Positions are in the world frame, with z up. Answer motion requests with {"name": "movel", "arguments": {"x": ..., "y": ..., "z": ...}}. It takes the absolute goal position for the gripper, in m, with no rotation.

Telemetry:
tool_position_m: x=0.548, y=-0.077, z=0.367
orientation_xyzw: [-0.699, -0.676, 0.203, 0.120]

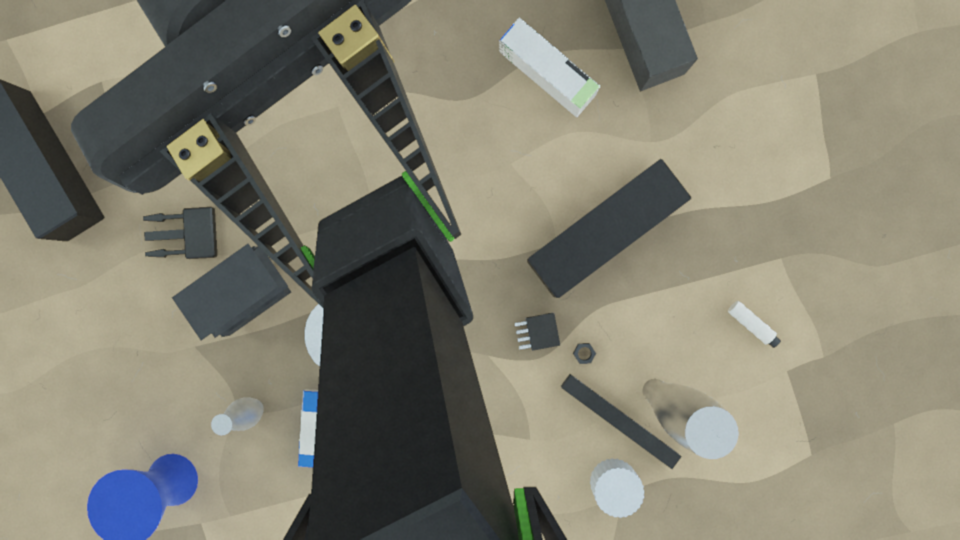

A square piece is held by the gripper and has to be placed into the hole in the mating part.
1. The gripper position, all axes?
x=0.548, y=-0.077, z=0.367
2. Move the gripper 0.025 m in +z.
{"name": "movel", "arguments": {"x": 0.548, "y": -0.077, "z": 0.392}}
